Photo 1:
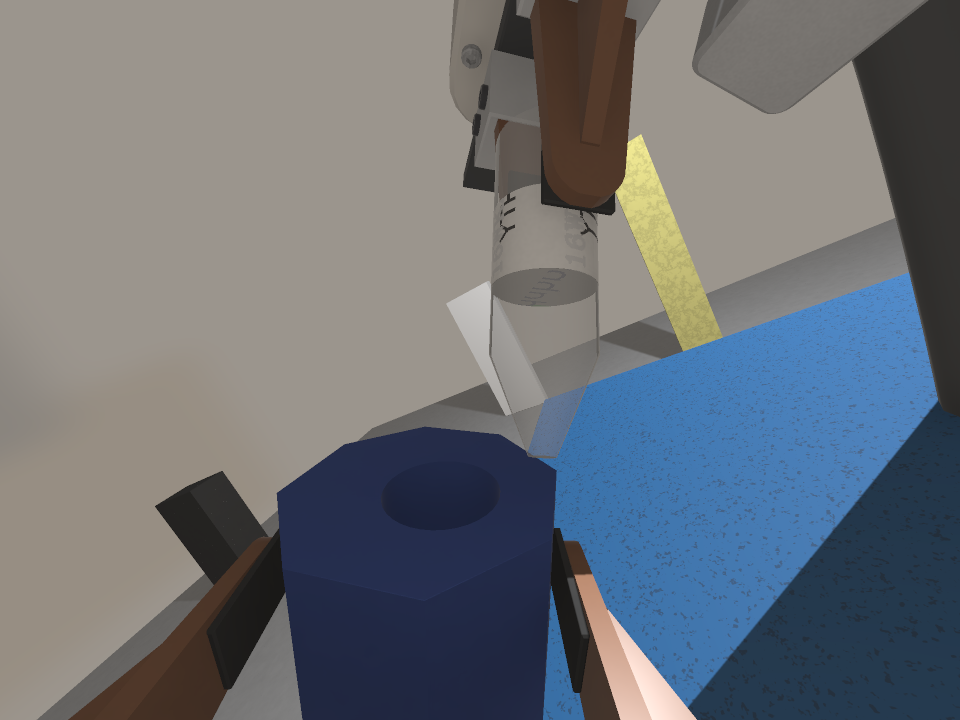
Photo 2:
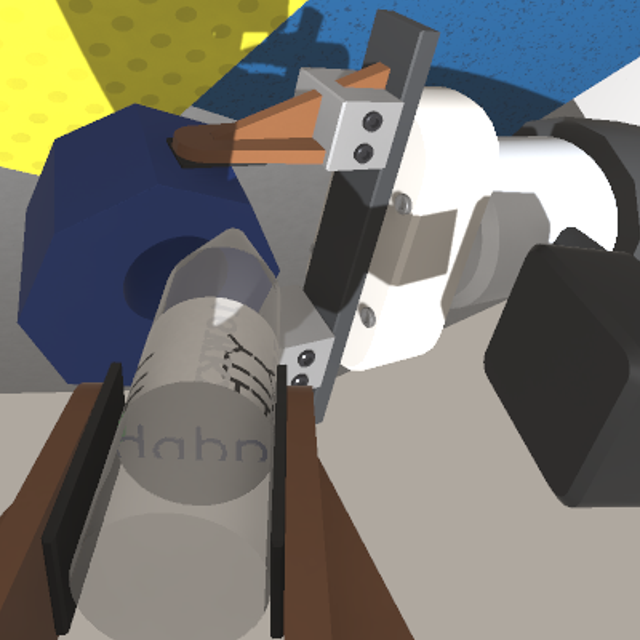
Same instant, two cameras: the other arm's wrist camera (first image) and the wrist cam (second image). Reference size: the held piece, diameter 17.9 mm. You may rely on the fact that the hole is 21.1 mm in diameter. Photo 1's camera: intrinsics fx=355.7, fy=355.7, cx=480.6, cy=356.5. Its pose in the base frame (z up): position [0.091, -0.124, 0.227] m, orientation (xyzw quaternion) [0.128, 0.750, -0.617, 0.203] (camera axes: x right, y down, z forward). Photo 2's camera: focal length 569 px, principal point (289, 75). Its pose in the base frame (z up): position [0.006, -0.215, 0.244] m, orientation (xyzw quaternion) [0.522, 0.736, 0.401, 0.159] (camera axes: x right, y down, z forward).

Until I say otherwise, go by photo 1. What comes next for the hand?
Tilt the held piece's rear end 22.0° toward the viewer, pivoting on its tip. Shift the held piece 16.9 mm to the left and 5.5 mm away from the viewer. Then push it straight in.
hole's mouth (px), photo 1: (441, 490)
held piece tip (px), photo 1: (542, 456)
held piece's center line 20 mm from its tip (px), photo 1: (543, 333)
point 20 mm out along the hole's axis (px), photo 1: (439, 383)
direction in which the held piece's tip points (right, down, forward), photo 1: [-0.04, 0.98, -0.17]
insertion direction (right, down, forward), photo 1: [0.00, 0.98, 0.21]
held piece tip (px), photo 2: (233, 239)
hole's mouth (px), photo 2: (177, 279)
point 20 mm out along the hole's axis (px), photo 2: (198, 359)
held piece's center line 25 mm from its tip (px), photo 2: (215, 338)
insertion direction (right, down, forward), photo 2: [-0.35, -0.37, 0.86]
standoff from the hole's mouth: 9.7 mm
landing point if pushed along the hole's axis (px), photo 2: (220, 208)
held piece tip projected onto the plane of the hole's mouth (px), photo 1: (539, 511)
